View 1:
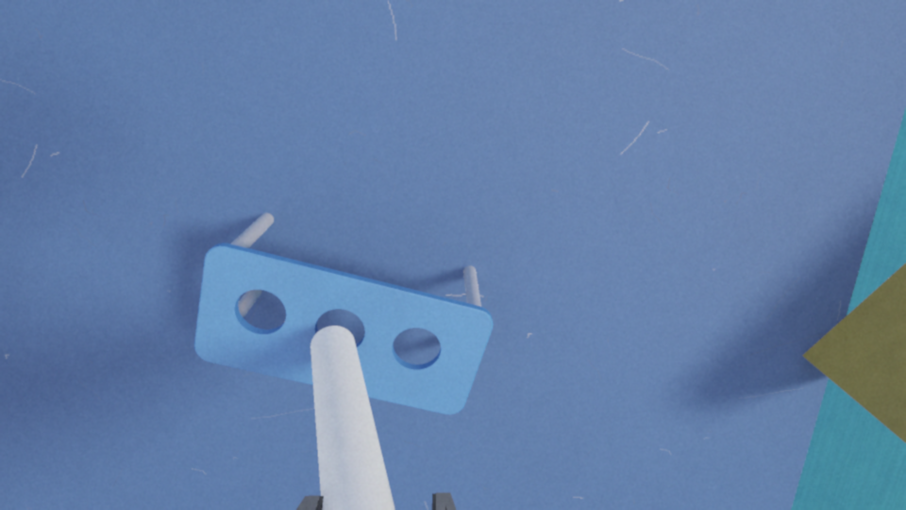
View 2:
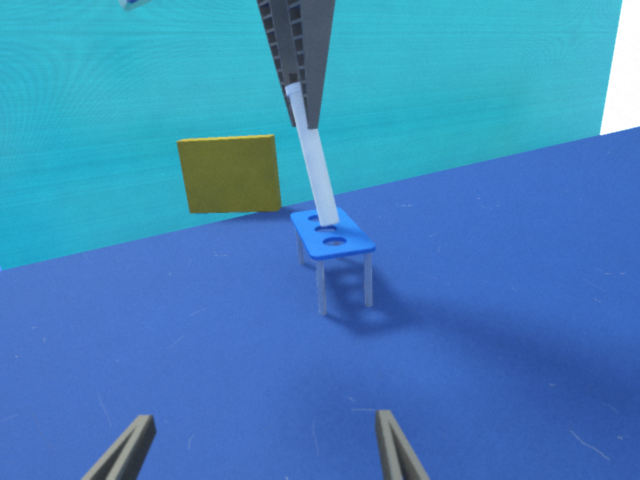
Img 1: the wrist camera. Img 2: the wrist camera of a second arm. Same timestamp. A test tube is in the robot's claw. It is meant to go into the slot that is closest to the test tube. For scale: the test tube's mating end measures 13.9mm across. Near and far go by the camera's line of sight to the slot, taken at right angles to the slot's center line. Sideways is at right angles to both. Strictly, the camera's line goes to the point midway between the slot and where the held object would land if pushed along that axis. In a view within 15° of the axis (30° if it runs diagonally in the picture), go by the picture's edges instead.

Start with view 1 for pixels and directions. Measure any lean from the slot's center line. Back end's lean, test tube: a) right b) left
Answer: a
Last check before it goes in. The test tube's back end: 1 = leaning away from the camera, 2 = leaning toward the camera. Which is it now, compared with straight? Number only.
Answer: 2
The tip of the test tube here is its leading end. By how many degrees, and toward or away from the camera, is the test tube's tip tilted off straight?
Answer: 9 degrees, away from the camera.
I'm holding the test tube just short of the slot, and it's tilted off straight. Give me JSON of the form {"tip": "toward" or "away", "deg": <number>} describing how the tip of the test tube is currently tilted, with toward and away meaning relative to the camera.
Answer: {"tip": "away", "deg": 9}
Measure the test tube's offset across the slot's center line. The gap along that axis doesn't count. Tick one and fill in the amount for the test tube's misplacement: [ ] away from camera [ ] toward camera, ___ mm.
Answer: Away from camera, 3.5 mm
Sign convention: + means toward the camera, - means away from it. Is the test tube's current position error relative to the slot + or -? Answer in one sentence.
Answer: The error is -.
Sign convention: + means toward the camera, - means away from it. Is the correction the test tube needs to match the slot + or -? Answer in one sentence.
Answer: The correction is +.
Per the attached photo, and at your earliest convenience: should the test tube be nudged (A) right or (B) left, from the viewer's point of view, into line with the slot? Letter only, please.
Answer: A
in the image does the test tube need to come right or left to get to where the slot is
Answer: right
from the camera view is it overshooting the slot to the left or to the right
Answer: to the left
